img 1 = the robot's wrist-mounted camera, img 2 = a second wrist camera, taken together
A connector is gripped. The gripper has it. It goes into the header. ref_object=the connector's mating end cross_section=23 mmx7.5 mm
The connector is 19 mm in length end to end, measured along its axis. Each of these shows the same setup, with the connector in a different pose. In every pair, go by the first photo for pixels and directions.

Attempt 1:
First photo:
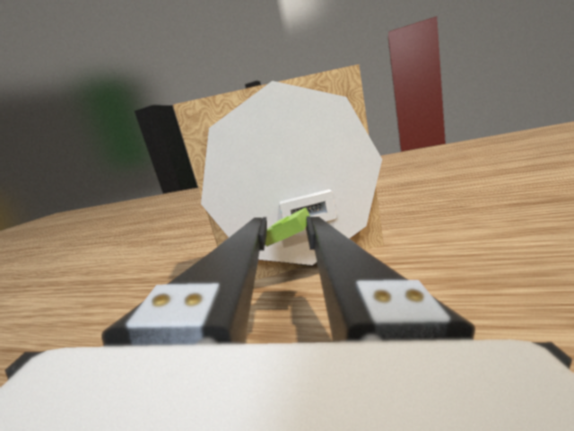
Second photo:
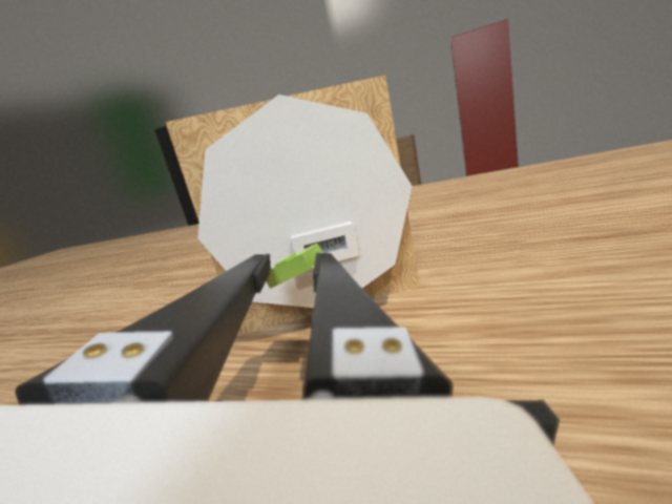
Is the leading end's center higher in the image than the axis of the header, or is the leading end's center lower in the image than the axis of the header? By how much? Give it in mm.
Lower, 1.9 mm
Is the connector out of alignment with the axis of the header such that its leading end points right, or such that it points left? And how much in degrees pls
Right, 28°
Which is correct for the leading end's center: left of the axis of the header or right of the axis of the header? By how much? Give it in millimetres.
Left, 13.3 mm
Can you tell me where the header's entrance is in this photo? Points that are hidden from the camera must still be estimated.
(308, 211)

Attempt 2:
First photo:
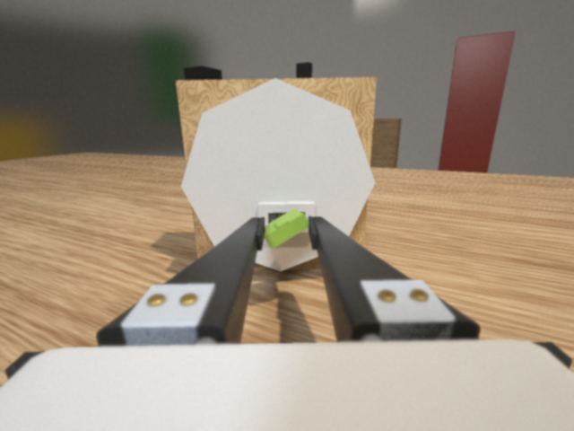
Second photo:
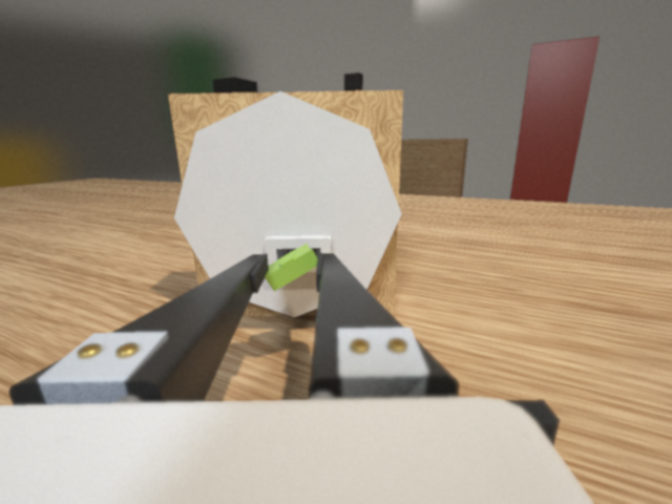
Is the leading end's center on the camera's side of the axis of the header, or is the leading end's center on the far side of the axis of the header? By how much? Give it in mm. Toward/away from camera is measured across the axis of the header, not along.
Camera's side, 0.8 mm
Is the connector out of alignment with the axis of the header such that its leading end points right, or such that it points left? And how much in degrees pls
Left, 10°
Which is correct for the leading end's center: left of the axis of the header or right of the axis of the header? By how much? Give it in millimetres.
Left, 3.0 mm
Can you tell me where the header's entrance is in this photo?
(286, 218)

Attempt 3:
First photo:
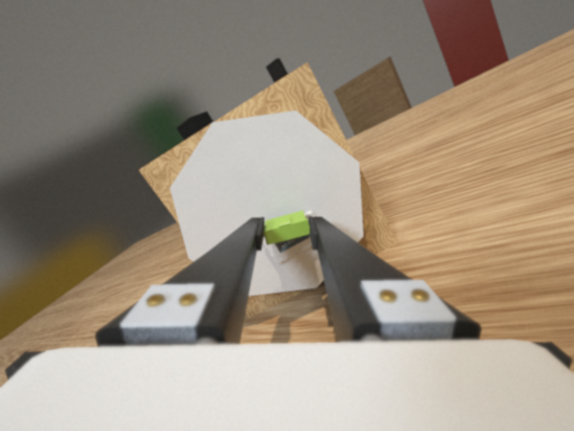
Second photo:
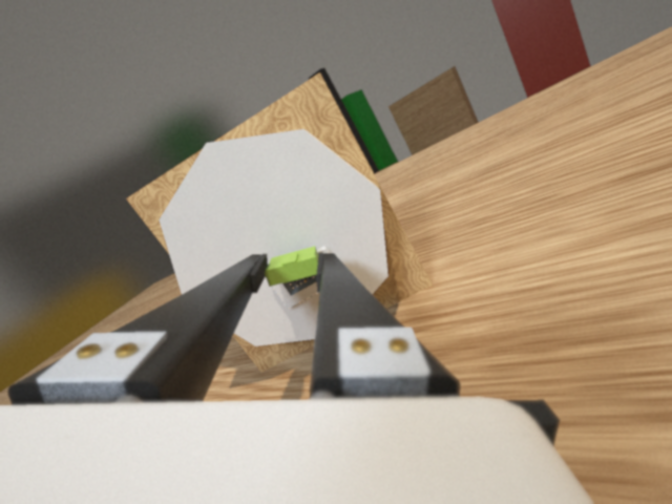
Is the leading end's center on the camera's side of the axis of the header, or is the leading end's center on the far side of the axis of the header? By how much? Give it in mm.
Camera's side, 12.0 mm
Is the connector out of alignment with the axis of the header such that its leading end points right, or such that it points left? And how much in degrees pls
Left, 1°
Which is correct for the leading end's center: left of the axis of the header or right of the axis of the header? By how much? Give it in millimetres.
Left, 4.3 mm
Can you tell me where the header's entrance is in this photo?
(293, 239)

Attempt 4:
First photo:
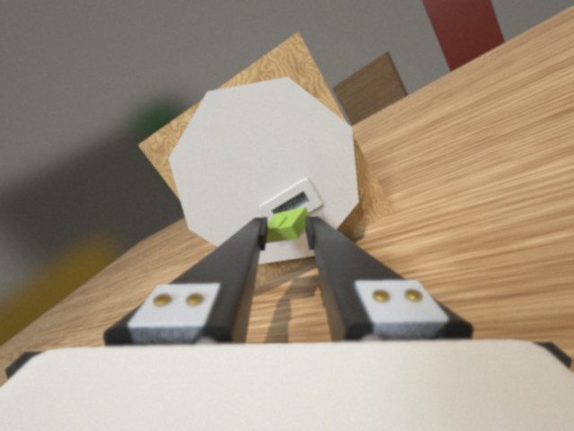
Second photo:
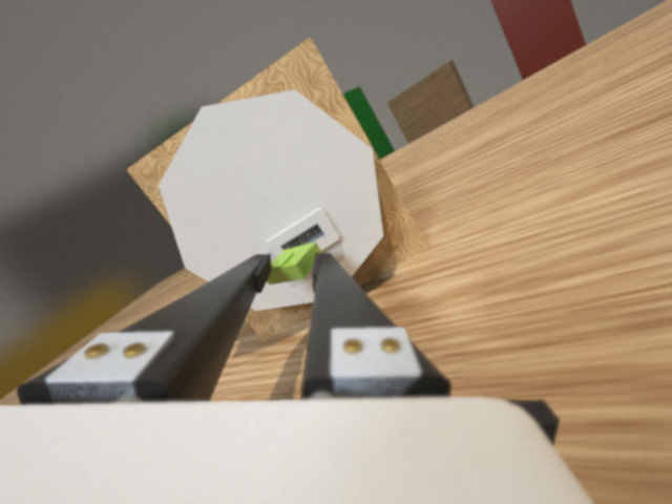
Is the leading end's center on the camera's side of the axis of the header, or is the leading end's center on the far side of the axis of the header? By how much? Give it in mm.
Far side, 2.4 mm
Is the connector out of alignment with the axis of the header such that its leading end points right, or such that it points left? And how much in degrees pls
Right, 29°
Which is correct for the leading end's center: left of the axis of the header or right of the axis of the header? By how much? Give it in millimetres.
Right, 1.0 mm
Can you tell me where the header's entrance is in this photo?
(290, 206)

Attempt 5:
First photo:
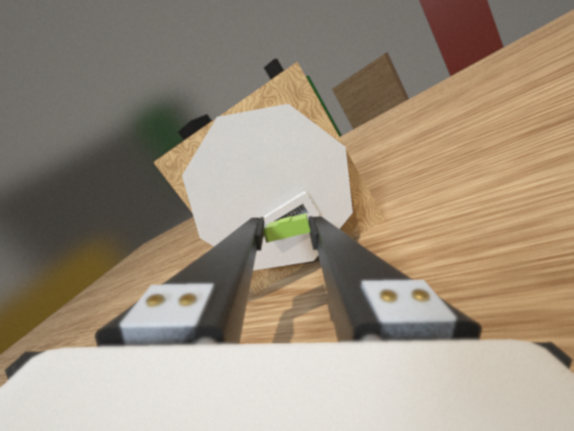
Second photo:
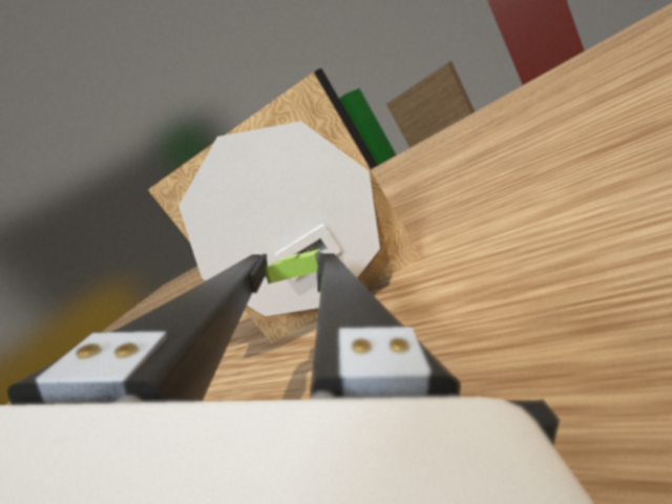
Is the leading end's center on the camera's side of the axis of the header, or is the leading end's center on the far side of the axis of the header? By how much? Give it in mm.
Camera's side, 5.3 mm
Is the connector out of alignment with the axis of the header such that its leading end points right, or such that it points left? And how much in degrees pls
Right, 6°
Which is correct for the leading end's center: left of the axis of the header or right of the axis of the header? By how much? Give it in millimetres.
Left, 1.5 mm
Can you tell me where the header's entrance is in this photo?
(291, 216)
